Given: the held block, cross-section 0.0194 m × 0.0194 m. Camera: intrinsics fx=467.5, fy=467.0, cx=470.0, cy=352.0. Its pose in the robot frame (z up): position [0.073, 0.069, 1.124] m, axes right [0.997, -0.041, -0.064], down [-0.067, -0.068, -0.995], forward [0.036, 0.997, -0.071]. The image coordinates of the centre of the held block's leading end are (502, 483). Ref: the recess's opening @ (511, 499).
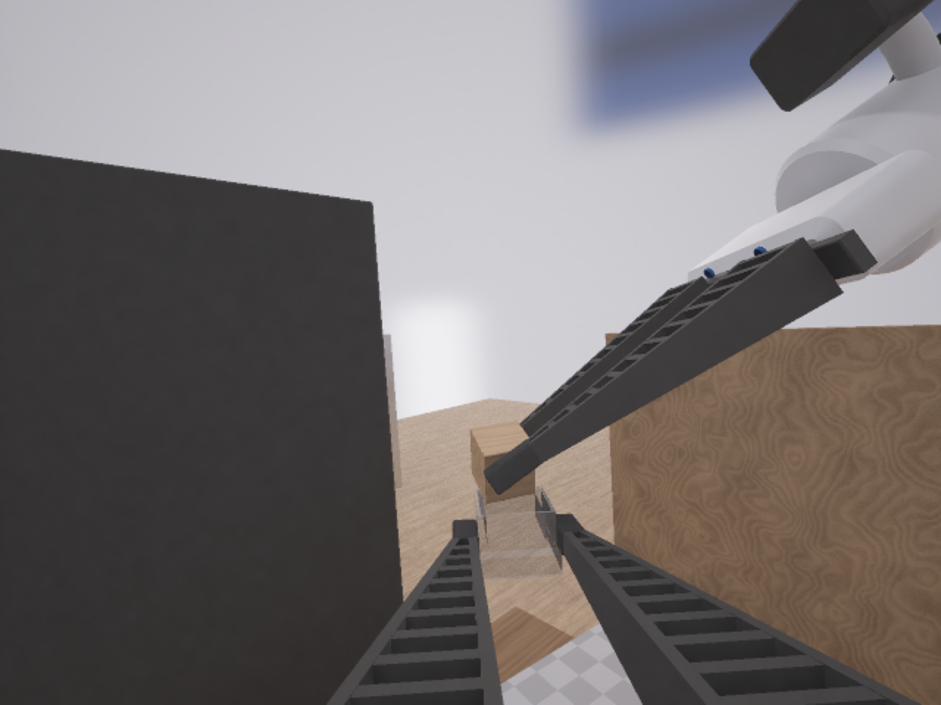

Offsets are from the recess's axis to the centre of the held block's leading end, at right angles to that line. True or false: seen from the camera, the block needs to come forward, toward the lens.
True
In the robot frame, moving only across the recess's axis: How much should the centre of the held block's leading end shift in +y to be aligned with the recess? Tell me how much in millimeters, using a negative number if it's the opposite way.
-3
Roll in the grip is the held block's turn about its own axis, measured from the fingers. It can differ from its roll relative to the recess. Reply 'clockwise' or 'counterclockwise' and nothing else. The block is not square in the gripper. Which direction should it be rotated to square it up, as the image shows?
clockwise
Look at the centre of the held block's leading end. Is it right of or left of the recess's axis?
left
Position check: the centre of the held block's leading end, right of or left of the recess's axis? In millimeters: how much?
left, 3 mm
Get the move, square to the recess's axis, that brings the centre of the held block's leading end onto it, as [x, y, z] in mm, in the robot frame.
[3.2, -2.9, -0.1]
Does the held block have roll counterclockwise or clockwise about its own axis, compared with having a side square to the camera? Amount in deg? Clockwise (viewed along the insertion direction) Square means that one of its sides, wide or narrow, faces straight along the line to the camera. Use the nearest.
counterclockwise, 18°
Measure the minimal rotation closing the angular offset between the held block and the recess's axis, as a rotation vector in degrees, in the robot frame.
[-19, 1, 0]
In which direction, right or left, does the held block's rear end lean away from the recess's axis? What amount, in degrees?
right, 1°
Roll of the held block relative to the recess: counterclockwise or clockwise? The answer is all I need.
counterclockwise
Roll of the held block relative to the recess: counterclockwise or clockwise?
counterclockwise
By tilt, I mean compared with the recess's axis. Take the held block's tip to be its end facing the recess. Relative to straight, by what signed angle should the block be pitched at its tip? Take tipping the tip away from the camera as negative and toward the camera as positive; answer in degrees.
+19°
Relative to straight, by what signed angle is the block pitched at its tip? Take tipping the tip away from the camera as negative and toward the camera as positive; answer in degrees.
-19°
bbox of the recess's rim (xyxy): [482, 487, 545, 512]
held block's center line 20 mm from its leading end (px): (501, 439)
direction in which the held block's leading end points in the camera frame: [0.04, 0.92, 0.38]
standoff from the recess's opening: 5 mm
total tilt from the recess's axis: 19°
